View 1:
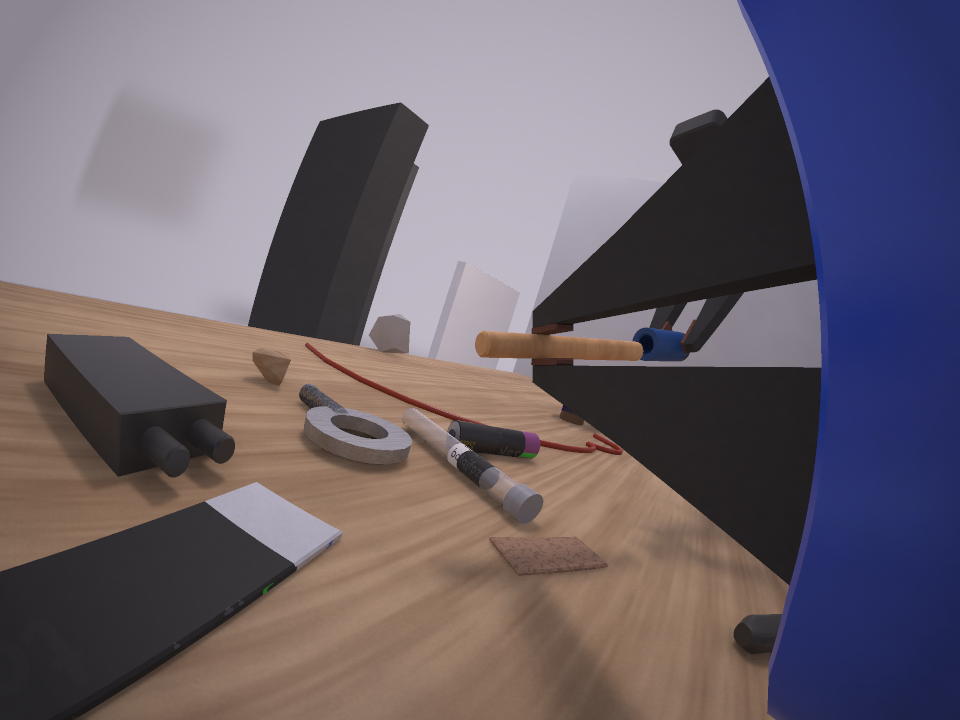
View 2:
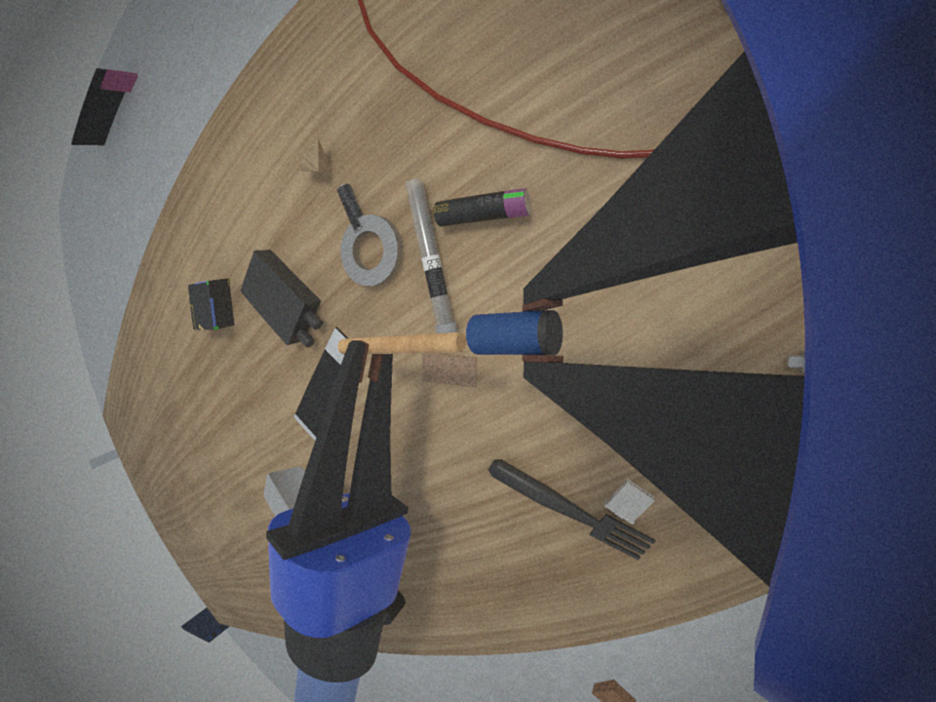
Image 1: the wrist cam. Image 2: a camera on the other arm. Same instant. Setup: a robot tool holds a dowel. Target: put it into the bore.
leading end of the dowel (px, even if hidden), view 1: [636, 351]
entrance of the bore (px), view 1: [645, 344]
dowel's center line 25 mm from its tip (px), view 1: [596, 349]
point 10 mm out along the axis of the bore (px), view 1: [631, 343]
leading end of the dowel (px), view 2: [461, 342]
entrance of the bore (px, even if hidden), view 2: [477, 334]
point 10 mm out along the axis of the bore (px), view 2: [455, 335]
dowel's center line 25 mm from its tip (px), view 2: [412, 344]
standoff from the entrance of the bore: 9.8 mm
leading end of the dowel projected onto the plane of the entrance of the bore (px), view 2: [483, 342]
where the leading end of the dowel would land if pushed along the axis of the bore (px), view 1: [649, 352]
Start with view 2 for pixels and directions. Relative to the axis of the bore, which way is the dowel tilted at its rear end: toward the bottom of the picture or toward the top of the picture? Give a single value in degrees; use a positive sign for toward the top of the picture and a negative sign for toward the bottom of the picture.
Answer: -1
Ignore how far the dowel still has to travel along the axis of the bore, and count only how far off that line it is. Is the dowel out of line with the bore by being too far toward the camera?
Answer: No
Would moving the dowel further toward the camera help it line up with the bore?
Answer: Yes
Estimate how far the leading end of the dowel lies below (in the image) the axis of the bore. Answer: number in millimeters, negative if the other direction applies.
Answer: +2.7
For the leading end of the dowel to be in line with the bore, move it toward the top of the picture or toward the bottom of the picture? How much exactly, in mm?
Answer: 2.7 mm up
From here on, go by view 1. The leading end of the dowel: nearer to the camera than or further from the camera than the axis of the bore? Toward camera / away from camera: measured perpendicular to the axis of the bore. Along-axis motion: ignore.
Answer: nearer
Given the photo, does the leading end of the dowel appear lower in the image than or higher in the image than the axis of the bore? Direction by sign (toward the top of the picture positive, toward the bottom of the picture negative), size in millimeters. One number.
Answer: -3.2
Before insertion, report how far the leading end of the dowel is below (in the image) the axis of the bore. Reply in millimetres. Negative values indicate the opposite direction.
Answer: +3.2
